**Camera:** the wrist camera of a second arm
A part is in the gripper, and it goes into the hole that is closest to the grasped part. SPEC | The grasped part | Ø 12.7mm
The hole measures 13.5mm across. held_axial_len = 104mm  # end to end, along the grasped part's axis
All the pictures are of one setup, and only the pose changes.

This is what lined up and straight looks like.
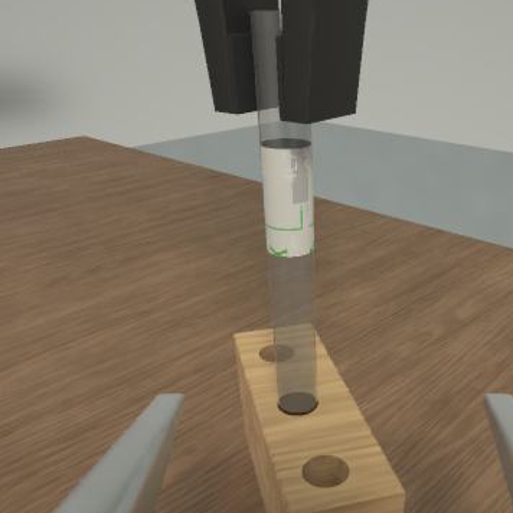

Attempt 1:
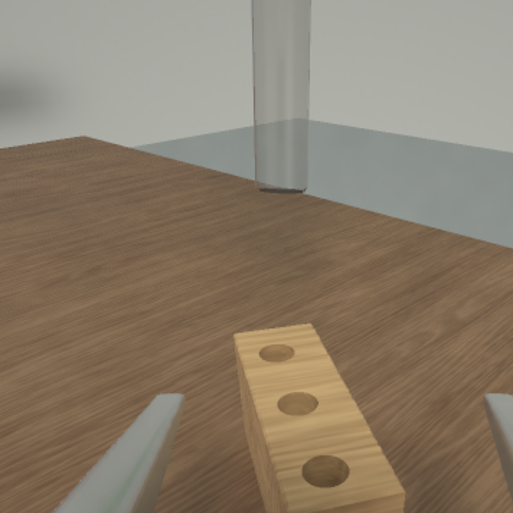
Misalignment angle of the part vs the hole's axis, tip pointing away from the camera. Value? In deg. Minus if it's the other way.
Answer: -9
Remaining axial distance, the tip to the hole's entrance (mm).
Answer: 68.8 mm

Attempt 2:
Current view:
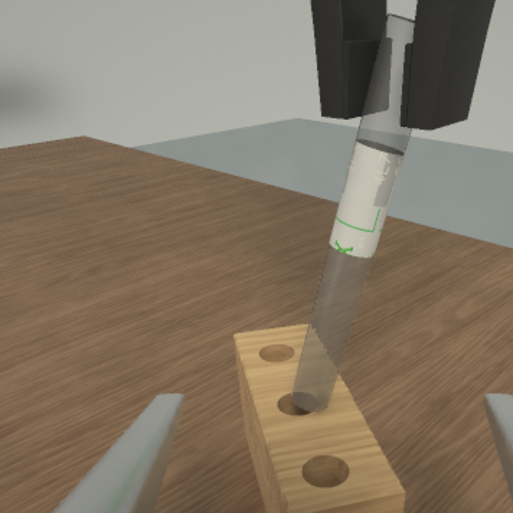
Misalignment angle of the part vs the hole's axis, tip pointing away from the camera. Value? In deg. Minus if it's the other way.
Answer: -1
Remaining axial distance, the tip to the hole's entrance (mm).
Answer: 1.6 mm
